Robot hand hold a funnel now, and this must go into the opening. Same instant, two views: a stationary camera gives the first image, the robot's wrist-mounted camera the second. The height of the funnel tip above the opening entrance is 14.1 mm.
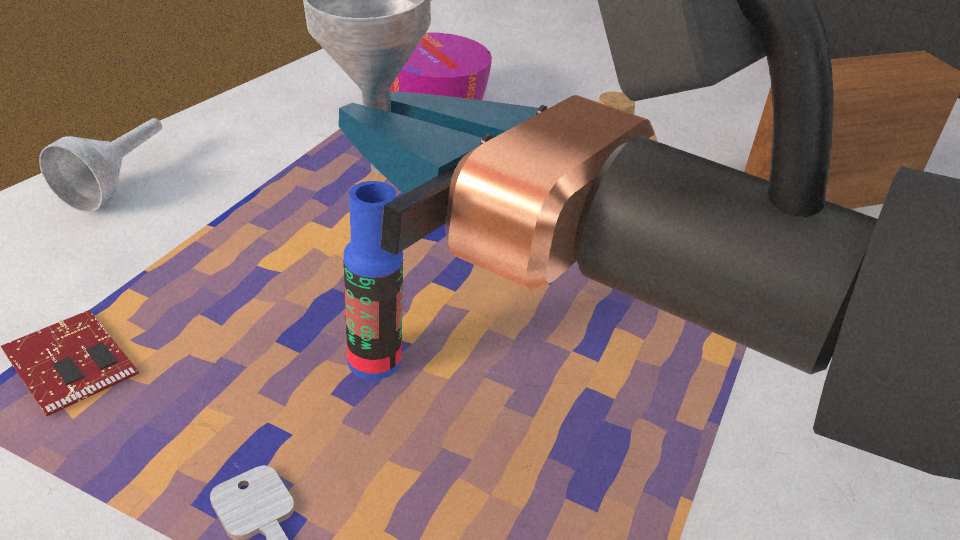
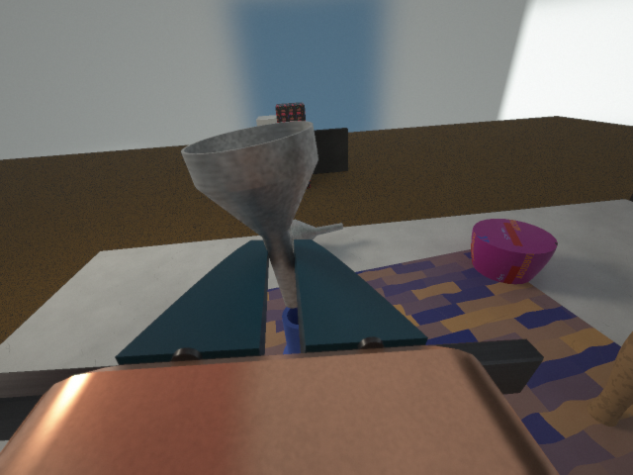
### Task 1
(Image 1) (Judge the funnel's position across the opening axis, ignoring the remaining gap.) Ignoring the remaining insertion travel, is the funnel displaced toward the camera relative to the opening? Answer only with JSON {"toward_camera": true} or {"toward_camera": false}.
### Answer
{"toward_camera": true}
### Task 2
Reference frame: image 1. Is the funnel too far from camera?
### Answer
No
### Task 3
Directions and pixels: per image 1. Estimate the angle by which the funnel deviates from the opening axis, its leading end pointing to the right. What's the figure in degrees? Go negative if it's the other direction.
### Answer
4
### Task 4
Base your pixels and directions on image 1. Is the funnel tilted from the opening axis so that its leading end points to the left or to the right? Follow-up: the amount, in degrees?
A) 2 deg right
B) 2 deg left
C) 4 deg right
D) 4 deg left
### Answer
C
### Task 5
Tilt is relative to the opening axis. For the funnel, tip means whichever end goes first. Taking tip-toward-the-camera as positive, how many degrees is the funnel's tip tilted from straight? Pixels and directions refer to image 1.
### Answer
-4 degrees
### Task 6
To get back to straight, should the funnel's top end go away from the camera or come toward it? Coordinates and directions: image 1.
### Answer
Away
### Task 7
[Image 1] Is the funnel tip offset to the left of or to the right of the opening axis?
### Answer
Right
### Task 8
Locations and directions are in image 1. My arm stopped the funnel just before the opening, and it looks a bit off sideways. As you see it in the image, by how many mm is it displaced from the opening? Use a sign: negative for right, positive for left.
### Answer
-4 mm
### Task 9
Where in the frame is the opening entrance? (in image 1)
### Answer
x=372, y=193
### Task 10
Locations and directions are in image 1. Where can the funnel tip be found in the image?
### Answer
x=382, y=168
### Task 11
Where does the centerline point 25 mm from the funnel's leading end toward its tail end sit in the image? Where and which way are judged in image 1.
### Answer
x=377, y=108
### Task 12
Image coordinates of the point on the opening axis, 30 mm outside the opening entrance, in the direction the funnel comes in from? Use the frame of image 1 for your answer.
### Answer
x=372, y=121
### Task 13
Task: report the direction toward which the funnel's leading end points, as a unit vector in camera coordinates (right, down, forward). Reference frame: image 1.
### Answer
[0.00, 0.73, 0.68]
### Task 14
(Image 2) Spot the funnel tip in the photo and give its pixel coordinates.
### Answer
x=294, y=301
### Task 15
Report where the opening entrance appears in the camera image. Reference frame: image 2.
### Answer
x=300, y=314
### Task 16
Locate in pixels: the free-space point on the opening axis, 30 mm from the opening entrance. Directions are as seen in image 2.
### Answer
x=294, y=260
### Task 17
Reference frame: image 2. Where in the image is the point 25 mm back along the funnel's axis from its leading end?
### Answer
x=280, y=251
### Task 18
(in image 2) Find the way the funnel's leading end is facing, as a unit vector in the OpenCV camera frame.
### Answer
[0.16, 0.85, 0.50]
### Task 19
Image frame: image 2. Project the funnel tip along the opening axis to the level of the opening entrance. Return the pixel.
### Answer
x=297, y=325
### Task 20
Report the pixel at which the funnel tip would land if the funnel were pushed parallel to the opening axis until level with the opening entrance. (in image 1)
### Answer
x=382, y=201
